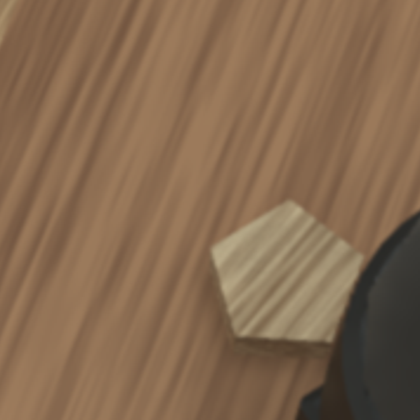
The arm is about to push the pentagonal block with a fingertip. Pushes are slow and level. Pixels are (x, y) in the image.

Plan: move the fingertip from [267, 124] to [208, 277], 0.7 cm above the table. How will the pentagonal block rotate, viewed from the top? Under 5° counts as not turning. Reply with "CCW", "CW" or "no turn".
CCW
